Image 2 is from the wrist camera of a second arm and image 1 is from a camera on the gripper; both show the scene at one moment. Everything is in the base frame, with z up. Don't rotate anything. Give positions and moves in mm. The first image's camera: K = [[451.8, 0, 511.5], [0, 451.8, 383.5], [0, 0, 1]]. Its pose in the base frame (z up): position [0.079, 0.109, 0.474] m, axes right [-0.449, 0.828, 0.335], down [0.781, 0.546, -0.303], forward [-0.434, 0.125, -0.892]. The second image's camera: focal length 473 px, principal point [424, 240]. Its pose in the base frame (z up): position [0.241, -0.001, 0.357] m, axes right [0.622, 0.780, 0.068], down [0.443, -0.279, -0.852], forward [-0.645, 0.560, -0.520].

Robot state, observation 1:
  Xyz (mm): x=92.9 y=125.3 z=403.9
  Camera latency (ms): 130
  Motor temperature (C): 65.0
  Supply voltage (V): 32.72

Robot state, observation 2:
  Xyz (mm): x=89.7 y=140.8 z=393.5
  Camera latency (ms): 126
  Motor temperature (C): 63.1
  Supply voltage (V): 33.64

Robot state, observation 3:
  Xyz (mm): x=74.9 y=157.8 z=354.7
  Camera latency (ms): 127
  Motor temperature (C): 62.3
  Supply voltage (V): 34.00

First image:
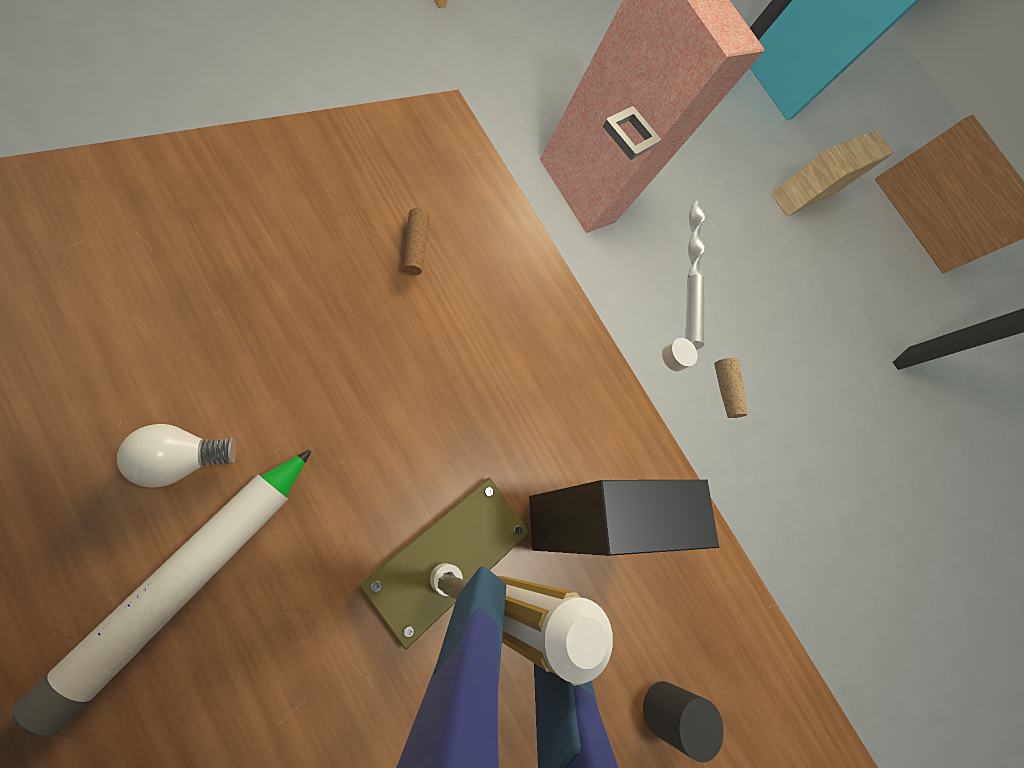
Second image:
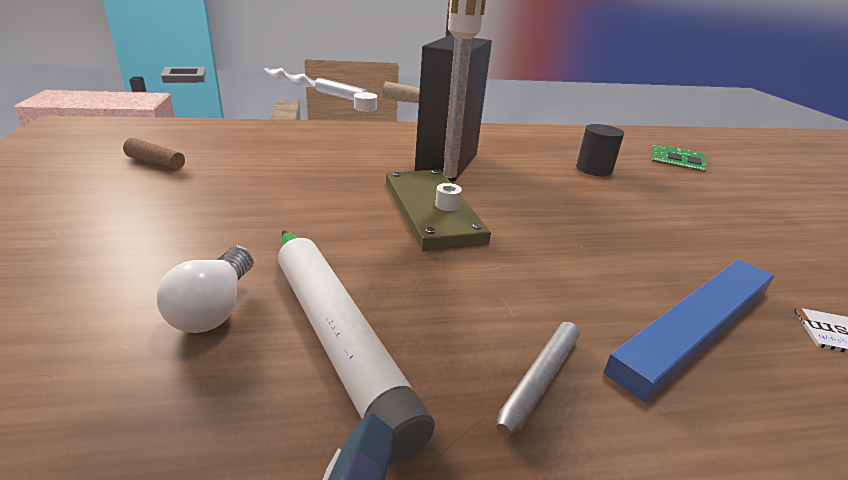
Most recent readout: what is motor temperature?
62.3 C

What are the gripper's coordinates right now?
x=74.9 y=157.8 z=354.7

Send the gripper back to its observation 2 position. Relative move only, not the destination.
x=14.8 y=-17.0 z=38.8

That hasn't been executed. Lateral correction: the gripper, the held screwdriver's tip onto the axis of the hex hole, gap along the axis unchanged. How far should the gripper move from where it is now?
x=-2.1 y=2.6 z=0.0

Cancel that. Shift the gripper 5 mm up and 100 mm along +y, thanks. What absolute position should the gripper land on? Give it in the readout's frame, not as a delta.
x=74.9 y=257.8 z=359.7
